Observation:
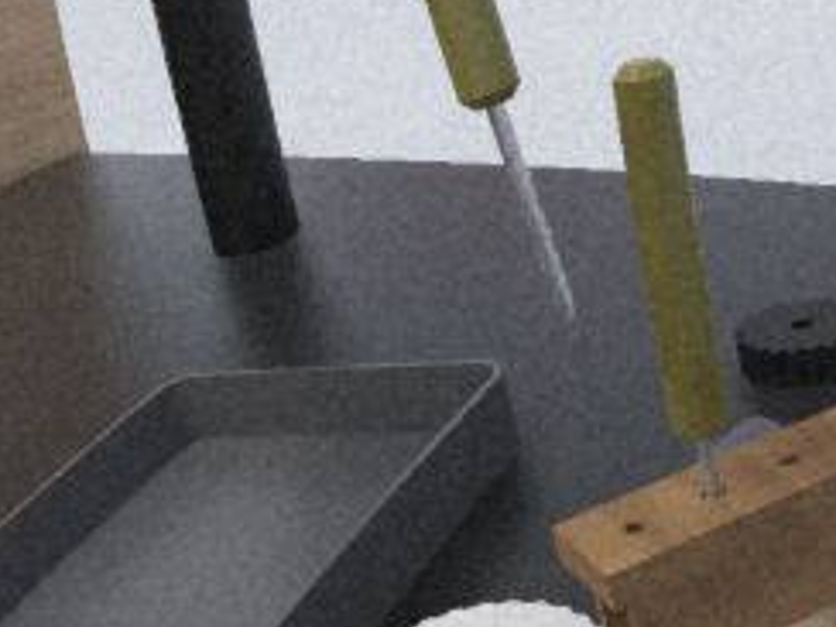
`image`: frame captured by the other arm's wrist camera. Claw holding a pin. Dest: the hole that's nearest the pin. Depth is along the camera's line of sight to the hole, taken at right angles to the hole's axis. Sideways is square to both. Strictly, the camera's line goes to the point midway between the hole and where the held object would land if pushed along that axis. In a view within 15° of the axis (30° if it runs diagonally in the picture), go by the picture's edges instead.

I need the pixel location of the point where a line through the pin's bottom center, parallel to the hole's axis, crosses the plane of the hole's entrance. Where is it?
(623,542)
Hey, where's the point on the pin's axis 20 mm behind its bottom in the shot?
(530,208)
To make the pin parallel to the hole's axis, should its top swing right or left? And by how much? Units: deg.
right, 9°
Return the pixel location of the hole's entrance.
(635,526)
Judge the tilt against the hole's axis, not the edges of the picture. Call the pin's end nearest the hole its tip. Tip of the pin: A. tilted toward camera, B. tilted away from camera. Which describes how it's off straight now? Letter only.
A
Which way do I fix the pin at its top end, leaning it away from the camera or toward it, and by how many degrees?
Toward the camera, 7°
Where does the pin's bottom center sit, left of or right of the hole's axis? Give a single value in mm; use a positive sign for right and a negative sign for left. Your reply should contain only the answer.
-2
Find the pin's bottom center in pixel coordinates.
(577,335)
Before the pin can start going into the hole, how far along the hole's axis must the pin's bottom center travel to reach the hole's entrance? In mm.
35 mm
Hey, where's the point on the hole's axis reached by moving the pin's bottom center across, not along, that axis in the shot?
(591,321)
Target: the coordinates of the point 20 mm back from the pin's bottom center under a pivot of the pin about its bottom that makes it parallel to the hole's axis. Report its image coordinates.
(551,205)
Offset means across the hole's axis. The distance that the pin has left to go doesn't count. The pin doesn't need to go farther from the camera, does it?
Yes, it does.
